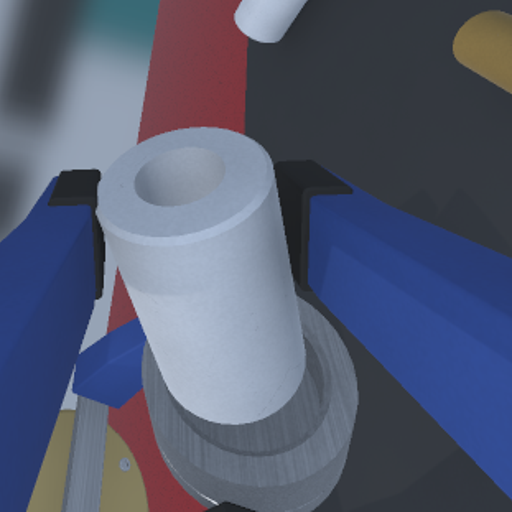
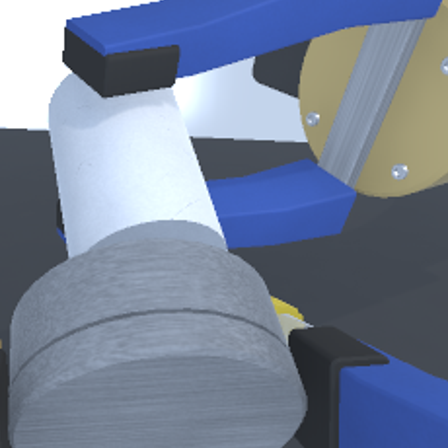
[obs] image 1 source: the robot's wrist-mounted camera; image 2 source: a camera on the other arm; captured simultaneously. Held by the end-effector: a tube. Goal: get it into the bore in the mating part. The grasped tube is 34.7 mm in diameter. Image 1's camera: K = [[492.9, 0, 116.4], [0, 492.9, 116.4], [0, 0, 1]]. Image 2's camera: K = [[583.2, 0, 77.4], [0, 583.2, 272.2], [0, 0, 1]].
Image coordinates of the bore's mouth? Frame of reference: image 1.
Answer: (243, 364)

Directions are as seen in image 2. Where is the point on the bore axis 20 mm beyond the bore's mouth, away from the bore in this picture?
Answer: (129, 261)

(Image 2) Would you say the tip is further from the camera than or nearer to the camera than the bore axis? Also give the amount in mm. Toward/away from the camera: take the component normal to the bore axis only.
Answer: Nearer, 3 mm

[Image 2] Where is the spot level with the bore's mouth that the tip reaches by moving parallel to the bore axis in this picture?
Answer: (159, 318)

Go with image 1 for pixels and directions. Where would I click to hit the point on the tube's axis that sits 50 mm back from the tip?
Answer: (183, 191)

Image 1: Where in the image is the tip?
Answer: (229, 349)

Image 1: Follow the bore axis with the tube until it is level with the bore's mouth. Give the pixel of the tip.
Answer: (231, 379)

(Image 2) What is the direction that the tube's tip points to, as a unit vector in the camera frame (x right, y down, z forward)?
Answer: [0.13, 0.82, -0.56]

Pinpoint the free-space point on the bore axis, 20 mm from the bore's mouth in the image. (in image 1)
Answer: (242, 319)

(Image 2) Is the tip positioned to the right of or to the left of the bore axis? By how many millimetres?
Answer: Right, 4 mm

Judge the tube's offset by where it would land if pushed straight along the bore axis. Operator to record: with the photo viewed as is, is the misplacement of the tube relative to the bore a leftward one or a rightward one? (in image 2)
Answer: Rightward

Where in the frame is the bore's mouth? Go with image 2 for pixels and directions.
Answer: (140, 330)

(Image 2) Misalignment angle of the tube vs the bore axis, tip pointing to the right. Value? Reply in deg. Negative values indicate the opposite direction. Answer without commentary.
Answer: 3

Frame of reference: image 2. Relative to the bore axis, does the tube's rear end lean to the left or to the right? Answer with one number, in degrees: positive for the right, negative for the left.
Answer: -3

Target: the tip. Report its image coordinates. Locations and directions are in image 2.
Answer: (149, 270)

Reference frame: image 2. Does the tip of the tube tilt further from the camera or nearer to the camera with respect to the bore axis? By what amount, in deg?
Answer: Further, 9°

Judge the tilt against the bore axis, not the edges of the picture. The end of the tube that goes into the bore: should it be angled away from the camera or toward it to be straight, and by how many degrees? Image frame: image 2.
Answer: Toward the camera, 9°

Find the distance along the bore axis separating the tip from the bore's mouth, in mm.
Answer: 14 mm
